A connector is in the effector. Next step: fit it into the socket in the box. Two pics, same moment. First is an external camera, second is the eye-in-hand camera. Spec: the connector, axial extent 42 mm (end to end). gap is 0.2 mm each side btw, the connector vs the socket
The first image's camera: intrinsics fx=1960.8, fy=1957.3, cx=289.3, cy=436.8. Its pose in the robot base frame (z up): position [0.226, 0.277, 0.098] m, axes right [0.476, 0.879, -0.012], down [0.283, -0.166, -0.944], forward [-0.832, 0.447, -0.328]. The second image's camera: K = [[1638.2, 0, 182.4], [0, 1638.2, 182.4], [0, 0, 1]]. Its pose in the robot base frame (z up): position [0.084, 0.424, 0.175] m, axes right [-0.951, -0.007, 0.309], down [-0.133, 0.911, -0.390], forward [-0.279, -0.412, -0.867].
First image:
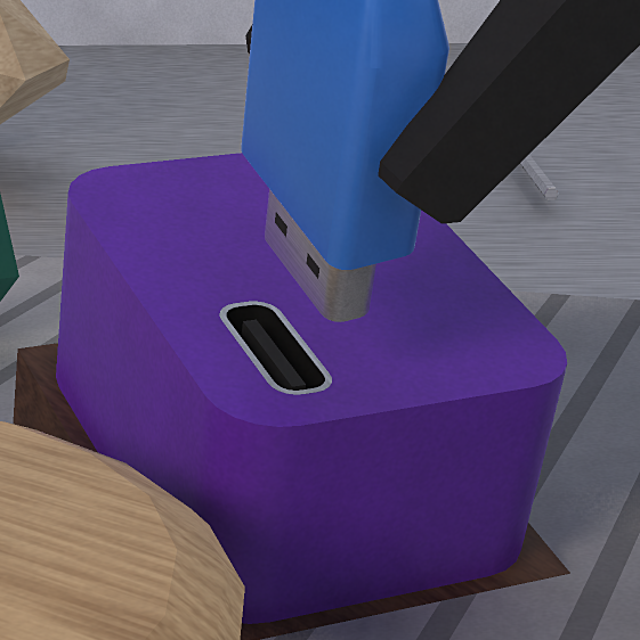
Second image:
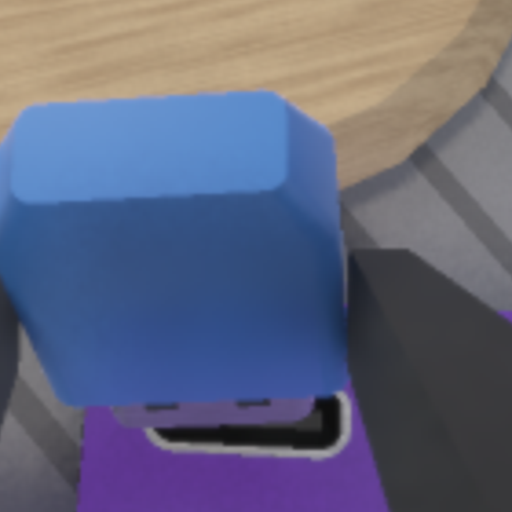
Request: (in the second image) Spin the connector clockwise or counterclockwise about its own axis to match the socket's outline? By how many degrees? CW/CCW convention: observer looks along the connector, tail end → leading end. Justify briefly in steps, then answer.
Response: Across its leading end, its midline runs from [112, 399] to [313, 391]
Matched to the socket, that would run from [113, 394] to [313, 396]
So it's rolled about 3° counterclockwise
=> 3 deg clockwise
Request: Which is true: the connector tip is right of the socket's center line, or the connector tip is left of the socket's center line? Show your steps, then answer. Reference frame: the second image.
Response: Leading end at [212, 395], socket at [246, 414]
Gap along the axis ≈ 11.8 mm
Pushed straight in, it lands at [210, 434]
Its miss has a component of 34.4 px left
Scale that way ≈ 10.56 px/mm
Offset = 34.4 / 10.56 = 3.3 mm
=> left
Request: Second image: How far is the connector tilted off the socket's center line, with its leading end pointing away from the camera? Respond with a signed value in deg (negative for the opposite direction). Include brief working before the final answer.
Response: If it were straight, the connector would be seen about 18° from end-on
It's seen about 24° from end-on
Its tail end leans 24 - 18 = 6° farther from the camera, so its leading end points closer to the camera
=> -6
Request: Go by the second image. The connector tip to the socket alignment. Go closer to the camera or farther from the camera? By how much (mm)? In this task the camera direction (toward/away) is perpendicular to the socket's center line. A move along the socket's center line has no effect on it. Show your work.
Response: The second image: leading end at [212, 395], socket at [246, 414]
The first image: leading end at [315, 272], socket at [274, 346]
Let g be the gap along the axis, d the offset away from the second image's camera, and s the offset to the right in the second image
s ≈ -3.3 mm
In the second image it looks 1.3 mm out along the axis: 0.3 g + 0.95 d + 0.03 s = 1.3
In the first image it looks 8.9 mm out along the axis: 0.84 g - 0.24 d + 0.48 s = 8.9
Solving: g = 11.8 mm, d = -2.3 mm
=> 2.3 mm farther
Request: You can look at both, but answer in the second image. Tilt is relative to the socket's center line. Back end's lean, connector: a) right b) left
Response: b
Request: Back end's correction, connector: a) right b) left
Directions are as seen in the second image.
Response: a
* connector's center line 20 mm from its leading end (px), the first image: [334, 126]
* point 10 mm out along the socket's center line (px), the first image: [285, 273]
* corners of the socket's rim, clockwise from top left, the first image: [220, 309], [267, 303], [331, 385], [282, 393]
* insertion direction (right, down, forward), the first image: [-0.12, 0.81, 0.58]
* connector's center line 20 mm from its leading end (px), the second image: [186, 293]
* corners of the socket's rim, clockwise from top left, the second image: [153, 378], [343, 388], [342, 451], [149, 441]
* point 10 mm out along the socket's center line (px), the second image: [250, 381]
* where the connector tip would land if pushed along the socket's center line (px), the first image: [302, 359]
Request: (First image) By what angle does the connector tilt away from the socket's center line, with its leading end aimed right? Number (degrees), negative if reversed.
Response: 1
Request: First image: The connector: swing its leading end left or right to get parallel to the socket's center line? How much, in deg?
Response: 1 deg left
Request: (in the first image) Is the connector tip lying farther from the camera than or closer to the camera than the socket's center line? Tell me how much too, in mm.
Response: 1.9 mm closer
